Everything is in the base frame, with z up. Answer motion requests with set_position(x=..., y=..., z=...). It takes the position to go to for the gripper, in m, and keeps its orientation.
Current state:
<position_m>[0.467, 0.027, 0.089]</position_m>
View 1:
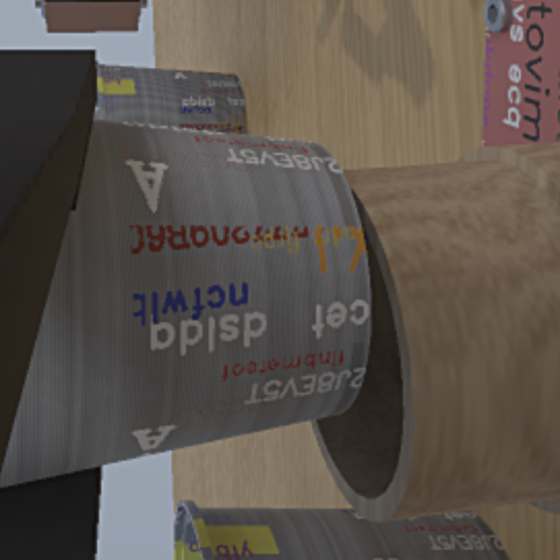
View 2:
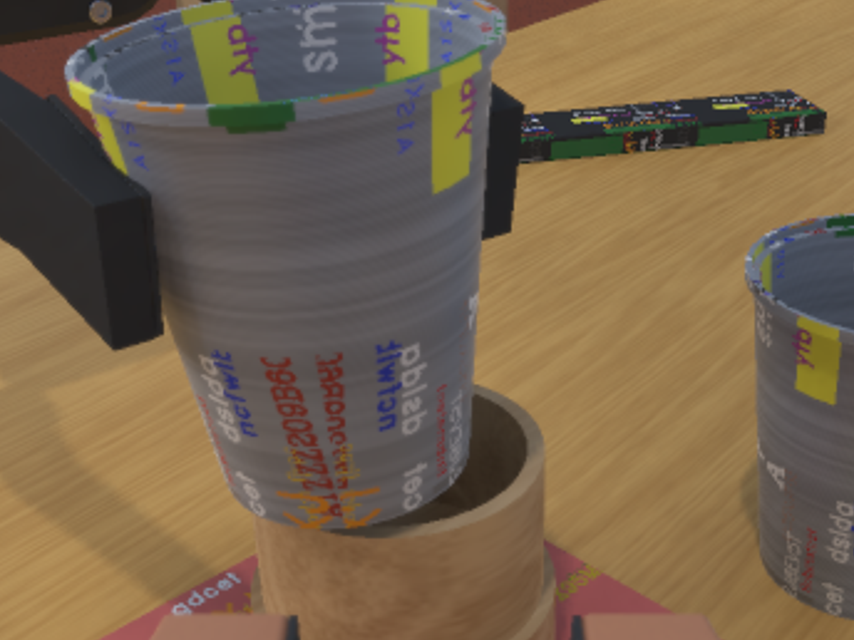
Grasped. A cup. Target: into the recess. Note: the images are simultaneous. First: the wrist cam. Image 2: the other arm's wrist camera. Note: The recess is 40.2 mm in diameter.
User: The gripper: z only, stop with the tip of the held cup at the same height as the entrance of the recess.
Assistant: set_position(x=0.467, y=0.027, z=0.086)
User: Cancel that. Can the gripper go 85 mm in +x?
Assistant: set_position(x=0.552, y=0.027, z=0.089)
